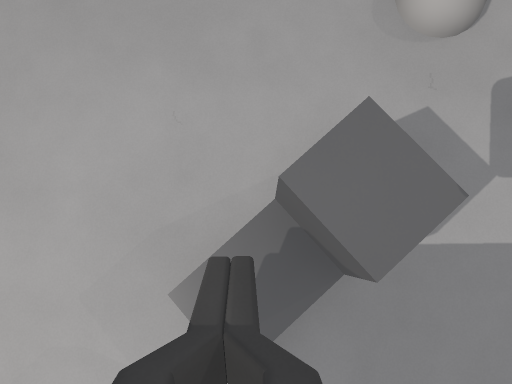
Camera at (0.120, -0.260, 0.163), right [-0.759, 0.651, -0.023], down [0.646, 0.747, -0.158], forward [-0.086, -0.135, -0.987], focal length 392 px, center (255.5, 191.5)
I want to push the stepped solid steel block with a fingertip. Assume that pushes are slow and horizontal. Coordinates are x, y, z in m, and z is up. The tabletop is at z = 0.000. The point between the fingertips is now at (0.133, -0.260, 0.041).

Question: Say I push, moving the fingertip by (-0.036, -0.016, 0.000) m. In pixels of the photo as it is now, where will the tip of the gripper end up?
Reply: (288, 170)

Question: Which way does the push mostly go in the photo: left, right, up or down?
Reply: up

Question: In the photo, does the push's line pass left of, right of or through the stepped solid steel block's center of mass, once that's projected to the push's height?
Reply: Left of it

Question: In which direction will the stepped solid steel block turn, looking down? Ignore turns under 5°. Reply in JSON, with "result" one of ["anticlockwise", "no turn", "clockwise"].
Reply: {"result": "clockwise"}

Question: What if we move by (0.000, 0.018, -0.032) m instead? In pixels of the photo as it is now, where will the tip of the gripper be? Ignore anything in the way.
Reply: (270, 315)
